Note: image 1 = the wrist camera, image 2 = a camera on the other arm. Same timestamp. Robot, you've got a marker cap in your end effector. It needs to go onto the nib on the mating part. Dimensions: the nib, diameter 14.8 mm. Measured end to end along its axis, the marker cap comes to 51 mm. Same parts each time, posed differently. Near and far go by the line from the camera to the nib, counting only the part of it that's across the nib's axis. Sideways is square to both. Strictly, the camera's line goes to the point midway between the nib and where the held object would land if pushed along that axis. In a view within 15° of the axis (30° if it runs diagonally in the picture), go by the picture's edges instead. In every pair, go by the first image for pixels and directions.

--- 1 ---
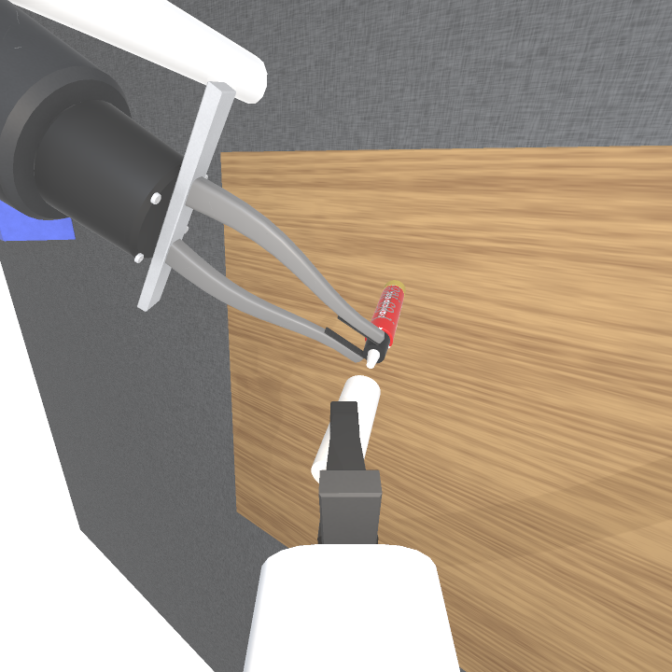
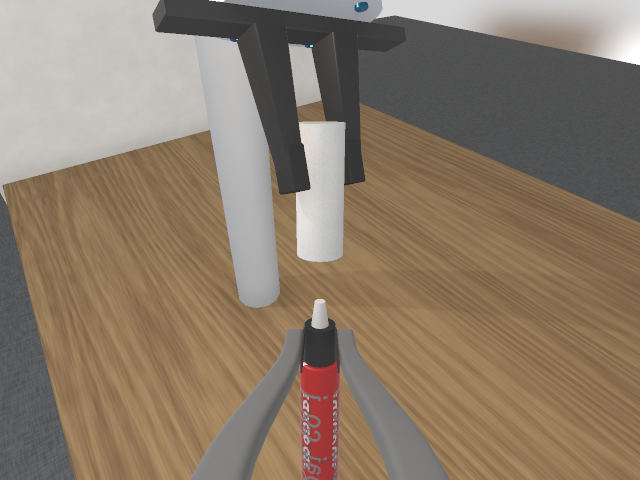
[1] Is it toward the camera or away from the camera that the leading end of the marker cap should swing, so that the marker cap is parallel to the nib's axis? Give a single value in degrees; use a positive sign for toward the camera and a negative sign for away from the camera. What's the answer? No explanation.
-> 0.0
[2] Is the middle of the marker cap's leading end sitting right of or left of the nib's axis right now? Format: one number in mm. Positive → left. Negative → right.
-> 0.0
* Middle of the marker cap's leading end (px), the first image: (362, 389)
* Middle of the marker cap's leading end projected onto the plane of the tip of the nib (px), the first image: (370, 365)

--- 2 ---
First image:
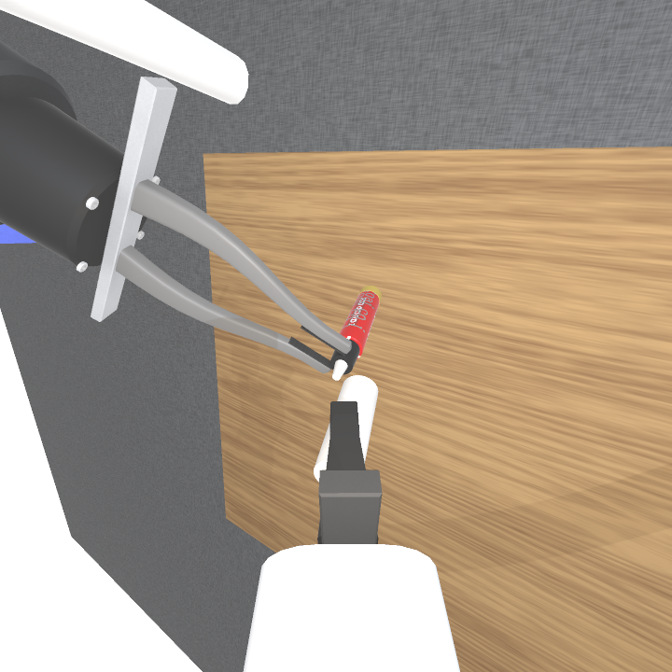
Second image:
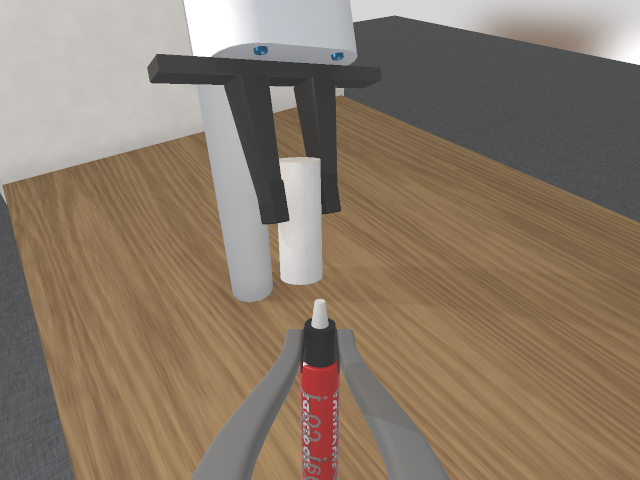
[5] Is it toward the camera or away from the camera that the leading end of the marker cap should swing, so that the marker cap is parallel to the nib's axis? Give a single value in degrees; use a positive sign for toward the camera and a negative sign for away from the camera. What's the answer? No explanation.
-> +0.6
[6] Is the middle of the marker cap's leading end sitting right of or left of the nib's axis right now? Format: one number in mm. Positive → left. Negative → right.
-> -14.0
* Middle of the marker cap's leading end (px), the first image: (360, 389)
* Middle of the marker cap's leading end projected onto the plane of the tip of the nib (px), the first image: (362, 382)

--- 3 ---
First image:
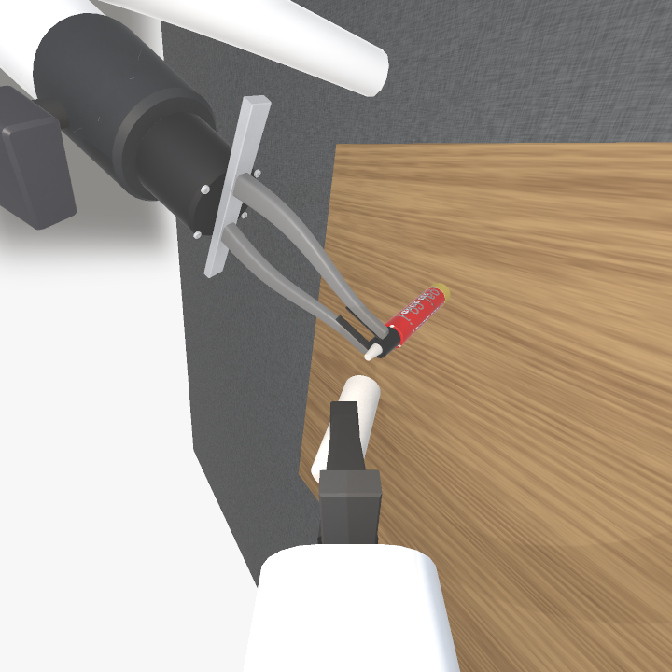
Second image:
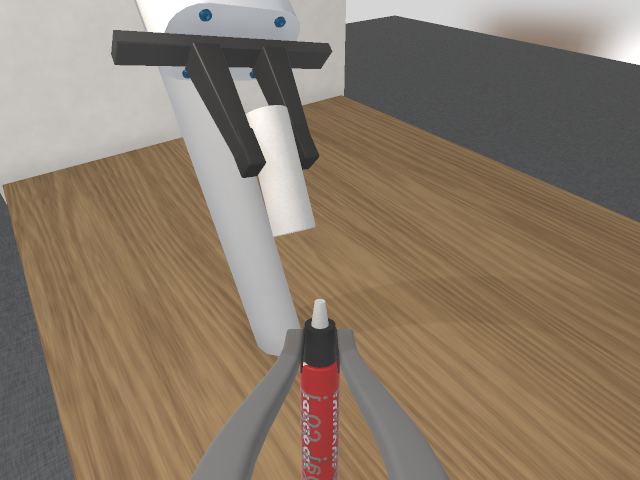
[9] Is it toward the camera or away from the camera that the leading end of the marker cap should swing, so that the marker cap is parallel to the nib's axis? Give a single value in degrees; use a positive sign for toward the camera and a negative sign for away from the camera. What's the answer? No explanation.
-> +13.1
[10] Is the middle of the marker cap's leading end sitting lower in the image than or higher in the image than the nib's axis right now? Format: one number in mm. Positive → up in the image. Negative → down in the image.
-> -10.9
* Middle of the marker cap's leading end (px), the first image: (362, 389)
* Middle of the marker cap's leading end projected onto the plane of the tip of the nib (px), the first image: (389, 363)

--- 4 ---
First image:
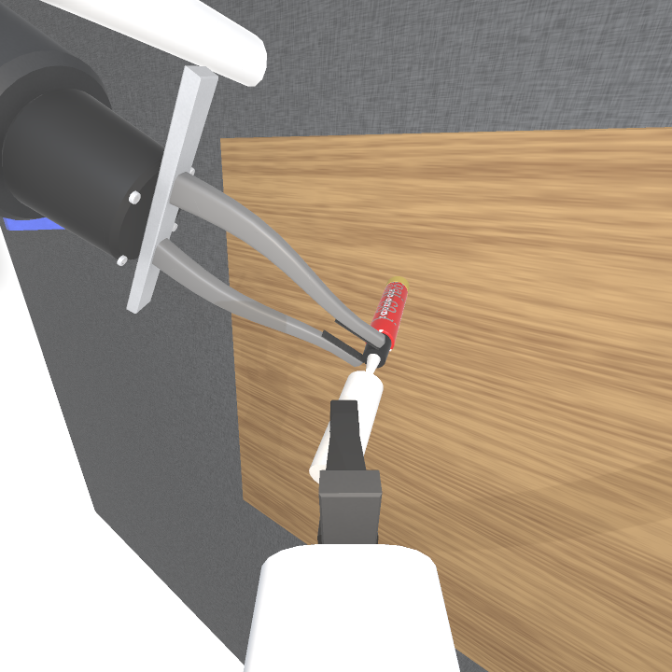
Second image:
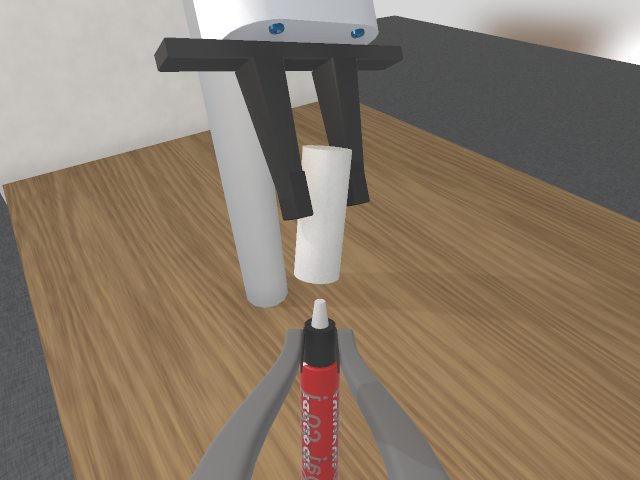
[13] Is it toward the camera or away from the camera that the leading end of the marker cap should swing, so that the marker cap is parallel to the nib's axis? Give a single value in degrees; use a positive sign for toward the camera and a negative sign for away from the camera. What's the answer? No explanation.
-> -4.8
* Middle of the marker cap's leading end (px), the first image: (365, 384)
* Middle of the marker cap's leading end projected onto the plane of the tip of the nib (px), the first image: (370, 369)

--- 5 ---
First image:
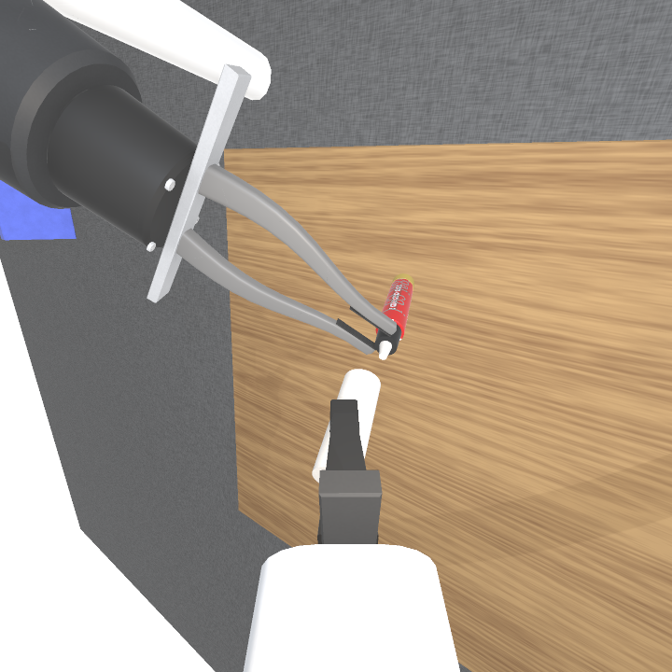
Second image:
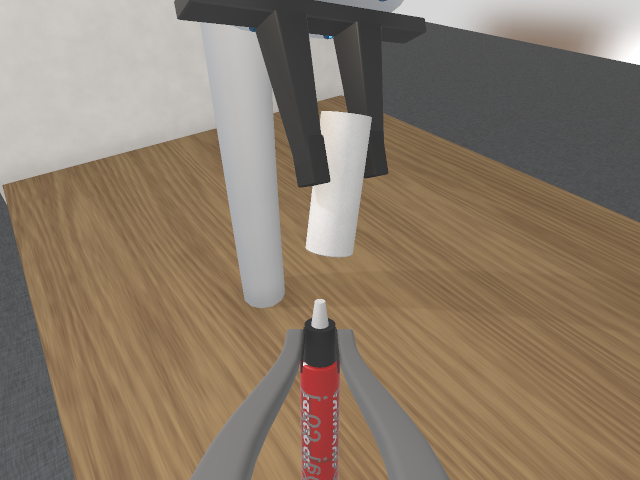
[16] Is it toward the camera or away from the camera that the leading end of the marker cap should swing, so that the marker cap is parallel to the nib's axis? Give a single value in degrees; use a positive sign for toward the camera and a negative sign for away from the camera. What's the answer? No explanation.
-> -8.4
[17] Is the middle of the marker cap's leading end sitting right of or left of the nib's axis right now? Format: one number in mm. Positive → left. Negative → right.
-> +6.4
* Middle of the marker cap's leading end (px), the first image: (362, 381)
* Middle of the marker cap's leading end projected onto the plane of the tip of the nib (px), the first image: (371, 354)
